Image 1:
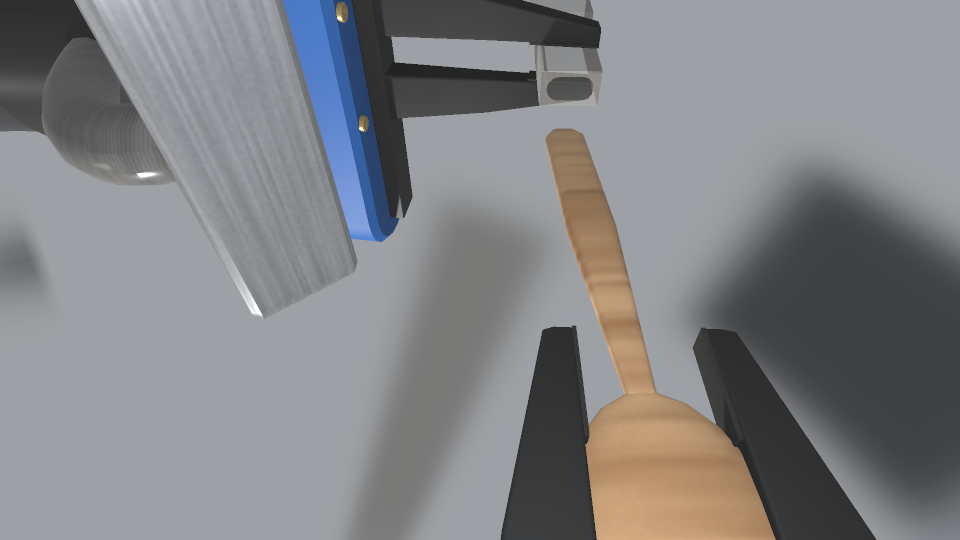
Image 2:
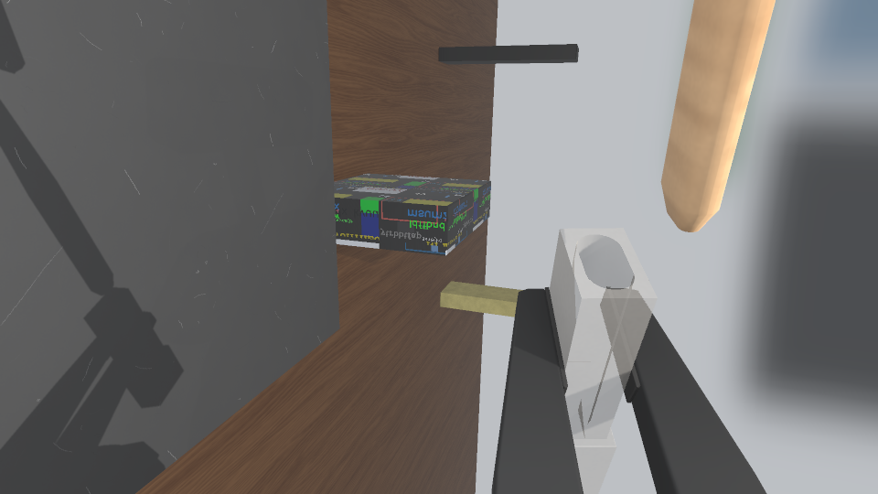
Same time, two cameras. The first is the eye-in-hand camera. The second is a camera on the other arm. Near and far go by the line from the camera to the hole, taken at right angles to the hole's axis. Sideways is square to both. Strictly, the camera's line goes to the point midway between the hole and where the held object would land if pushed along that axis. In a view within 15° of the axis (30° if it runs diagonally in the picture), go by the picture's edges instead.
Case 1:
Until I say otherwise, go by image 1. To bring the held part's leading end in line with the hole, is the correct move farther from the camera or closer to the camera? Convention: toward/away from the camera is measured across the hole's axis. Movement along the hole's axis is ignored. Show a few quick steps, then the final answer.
Image 1: leading end at (562, 133), hole at (570, 88)
Image 2: leading end at (683, 219), hole at (604, 260)
Let g be the gap along the axis, d the offset away from image 1's camera, and s the offset to the right in image 1
s ≈ -3.9 mm
In image 1 it looks 11.0 mm out along the axis: 0.48 g + 0.88 d + 0.02 s = 11.0
In image 2 it looks 7.9 mm out along the axis: 0.79 g + 0.36 d + 0.49 s = 7.9
Solving: g = 8.9 mm, d = 7.7 mm
So: Closer
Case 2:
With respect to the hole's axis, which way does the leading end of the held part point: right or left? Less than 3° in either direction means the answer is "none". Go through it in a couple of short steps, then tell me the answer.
Leading end at (562, 133)
50 mm back along its center line: (596, 247)
If it were straight, that would be at (580, 261)
The difference has a component of 18.2 px right
At about 4.84 px/mm, that's 18.2 / 4.84 = 3.8 mm
Its tail end leans asin(3.8 / 50) = 4° that way, so its leading end points left
So: Left
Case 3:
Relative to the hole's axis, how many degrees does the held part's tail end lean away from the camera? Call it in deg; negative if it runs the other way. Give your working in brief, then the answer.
If it were straight, the held part would be seen about 33° from end-on
It's seen about 29° from end-on
Its tail end leans 33 - 29 = 4° closer to the camera, so its leading end points farther from the camera
So: -4
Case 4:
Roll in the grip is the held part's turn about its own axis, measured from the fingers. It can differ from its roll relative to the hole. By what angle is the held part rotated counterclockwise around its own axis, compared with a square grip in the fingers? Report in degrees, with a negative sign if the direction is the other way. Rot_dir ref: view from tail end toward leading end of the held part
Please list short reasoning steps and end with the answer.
Across its leading end, its midline runs from (551, 133) to (574, 132)
Square in the fingers, that would run from (551, 133) to (574, 132)
So it's rolled about 0°
So: 0
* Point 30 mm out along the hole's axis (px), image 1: (580, 150)
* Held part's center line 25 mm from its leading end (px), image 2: (727, 22)
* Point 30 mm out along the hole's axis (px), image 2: (655, 56)
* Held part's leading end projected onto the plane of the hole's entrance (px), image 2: (665, 267)
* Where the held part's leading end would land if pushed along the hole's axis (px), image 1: (560, 116)
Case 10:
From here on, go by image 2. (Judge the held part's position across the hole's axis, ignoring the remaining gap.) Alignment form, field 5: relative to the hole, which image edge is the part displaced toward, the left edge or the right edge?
Right edge
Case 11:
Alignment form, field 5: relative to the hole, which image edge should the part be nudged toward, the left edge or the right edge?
Left edge
